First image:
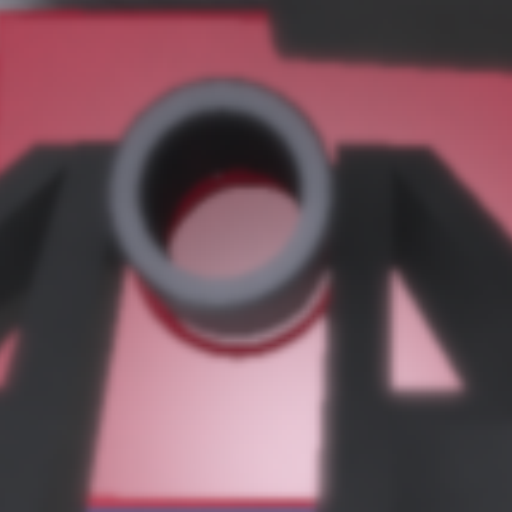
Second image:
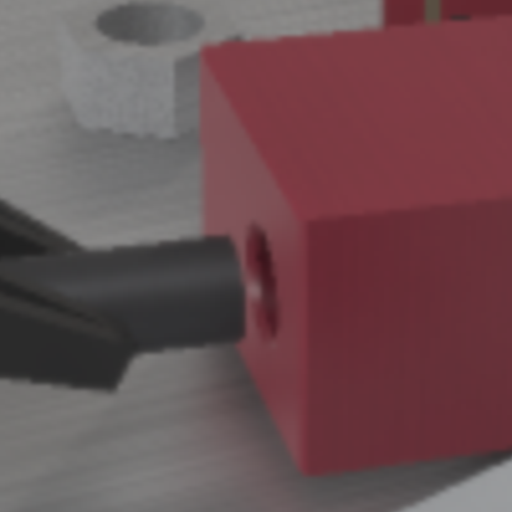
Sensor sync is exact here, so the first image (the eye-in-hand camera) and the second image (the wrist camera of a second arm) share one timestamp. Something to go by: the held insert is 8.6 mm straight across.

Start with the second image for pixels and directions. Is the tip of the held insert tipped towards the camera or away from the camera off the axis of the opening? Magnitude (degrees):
0°
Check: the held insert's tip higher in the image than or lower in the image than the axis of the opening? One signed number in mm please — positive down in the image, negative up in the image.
0.0
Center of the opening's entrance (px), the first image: (239, 245)
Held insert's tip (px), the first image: (237, 241)
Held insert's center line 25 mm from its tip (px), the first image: (221, 194)
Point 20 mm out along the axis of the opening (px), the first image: (227, 209)
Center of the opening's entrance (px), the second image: (262, 284)
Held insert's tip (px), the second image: (233, 288)
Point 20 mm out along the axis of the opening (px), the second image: (10, 314)
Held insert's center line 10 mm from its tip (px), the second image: (108, 303)
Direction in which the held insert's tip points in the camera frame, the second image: [0.94, -0.13, 0.30]
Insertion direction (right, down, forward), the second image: [0.94, -0.13, 0.30]
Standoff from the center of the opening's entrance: 2.3 mm
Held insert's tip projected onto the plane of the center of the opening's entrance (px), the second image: (262, 284)
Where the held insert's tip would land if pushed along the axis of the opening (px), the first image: (239, 245)
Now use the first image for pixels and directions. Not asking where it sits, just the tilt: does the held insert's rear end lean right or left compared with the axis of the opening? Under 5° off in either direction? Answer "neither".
neither
